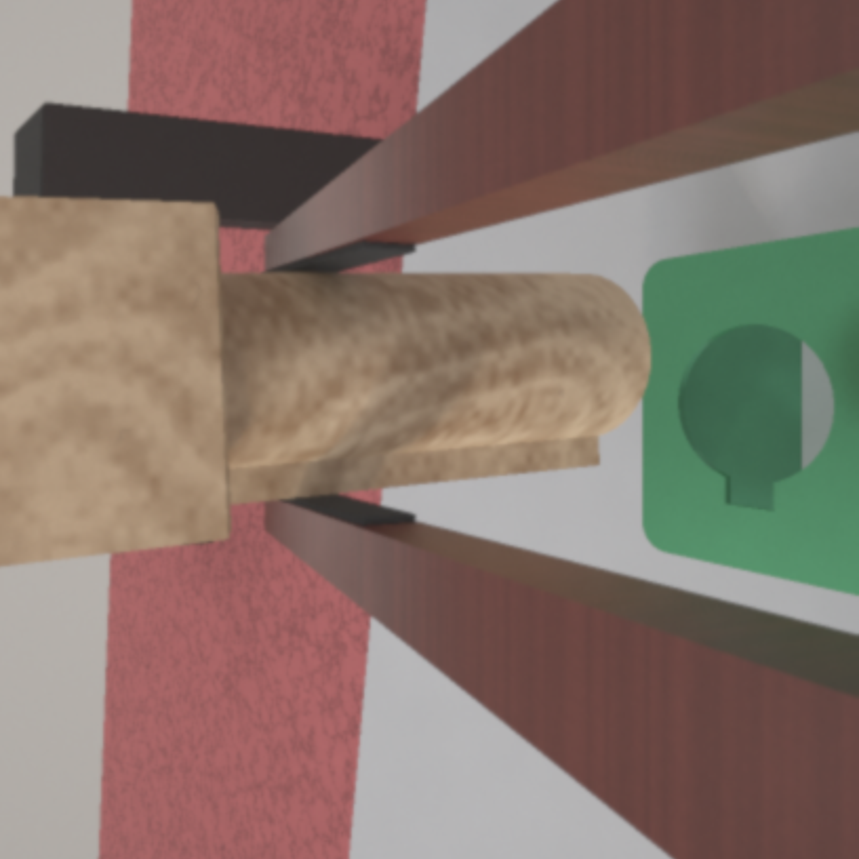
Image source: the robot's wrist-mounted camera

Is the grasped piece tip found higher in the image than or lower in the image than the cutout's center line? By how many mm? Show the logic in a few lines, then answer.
Tip at (578, 355), cutout at (748, 404)
Gap along the axis ≈ 48.2 mm
Pushed straight in, it lands at (757, 358)
Its miss has a component of 46.0 px up in the image
Scale that way ≈ 4.64 px/mm
Offset = 46.0 / 4.64 = 9.9 mm
Final answer: 9.9 mm higher

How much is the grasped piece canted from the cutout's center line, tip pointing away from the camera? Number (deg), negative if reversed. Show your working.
Tip at (578, 355)
50 mm back along its center line: (358, 365)
If it were straight, that would be at (353, 352)
The difference has a component of 5.0 px towards the camera
At about 2.95 px/mm, that's 5.0 / 2.95 = 1.7 mm
Its rear end leans asin(1.7 / 50) = 2° that way, so its tip points away from the camera
Final answer: 2

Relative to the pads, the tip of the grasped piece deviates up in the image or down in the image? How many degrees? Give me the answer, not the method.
3° up

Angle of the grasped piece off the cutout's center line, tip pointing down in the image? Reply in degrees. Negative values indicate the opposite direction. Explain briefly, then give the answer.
Tip at (578, 355)
50 mm back along its center line: (358, 365)
If it were straight, that would be at (353, 352)
The difference has a component of 12.9 px down in the image
At about 5.71 px/mm, that's 12.9 / 5.71 = 2.3 mm
Its rear end leans asin(2.3 / 50) = 3° that way, so its tip points up in the image
Final answer: -3

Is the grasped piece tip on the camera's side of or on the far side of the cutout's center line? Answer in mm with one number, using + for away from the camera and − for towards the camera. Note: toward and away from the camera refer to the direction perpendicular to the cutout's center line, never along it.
-1.8

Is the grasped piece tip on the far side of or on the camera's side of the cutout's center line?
Camera's side

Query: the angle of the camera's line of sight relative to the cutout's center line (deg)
37

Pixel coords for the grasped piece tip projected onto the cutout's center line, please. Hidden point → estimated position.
(571, 406)
